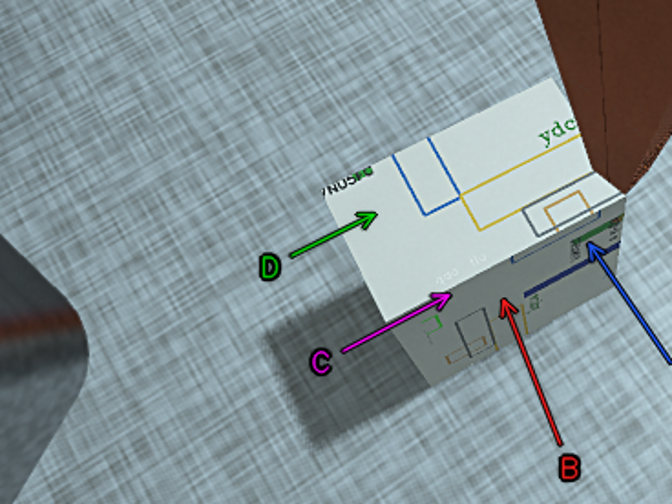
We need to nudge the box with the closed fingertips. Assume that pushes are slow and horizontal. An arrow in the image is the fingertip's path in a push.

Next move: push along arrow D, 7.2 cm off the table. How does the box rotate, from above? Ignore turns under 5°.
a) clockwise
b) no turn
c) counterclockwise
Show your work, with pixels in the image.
The push goes from [291, 255] to [374, 214].
In the image, it goes mostly right.
The center of mass is at [486, 244]. Projected to the push's height, it's at [479, 218].
The push's line passes above the center of mass.
Pushing right, above the center of mass, turns it clockwise.
Answer: a
